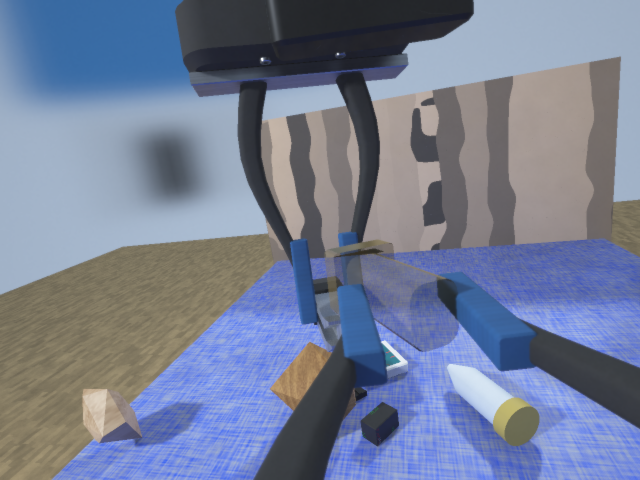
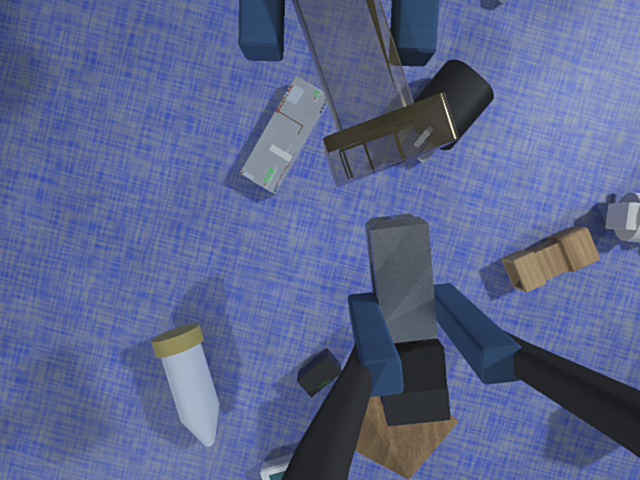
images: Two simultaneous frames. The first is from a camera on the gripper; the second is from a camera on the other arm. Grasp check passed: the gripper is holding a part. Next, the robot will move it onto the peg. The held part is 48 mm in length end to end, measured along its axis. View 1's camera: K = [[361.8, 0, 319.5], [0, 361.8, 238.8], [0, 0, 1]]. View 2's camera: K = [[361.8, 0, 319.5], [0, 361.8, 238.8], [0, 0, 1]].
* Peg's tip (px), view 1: (344, 333)
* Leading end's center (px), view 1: (355, 274)
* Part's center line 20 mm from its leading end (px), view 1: (382, 288)
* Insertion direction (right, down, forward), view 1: [-0.14, -0.13, 0.98]
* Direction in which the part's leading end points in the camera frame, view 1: [-0.36, -0.14, 0.92]
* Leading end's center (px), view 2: (389, 166)
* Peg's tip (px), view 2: (393, 217)
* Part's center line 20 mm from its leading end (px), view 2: (359, 80)
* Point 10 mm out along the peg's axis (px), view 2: (390, 185)
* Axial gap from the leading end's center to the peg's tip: 15.0 mm
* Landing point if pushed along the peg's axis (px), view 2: (395, 232)
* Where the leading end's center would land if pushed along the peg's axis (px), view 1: (347, 266)
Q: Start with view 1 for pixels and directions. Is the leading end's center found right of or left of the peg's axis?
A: Right
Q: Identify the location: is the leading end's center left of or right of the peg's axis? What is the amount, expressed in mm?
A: 1.3 mm right
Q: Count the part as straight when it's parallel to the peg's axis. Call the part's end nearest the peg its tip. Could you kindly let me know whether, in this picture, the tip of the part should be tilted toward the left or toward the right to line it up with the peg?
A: The tip should be tilted toward the right.
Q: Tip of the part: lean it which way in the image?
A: Right
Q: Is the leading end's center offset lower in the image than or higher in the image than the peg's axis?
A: Higher
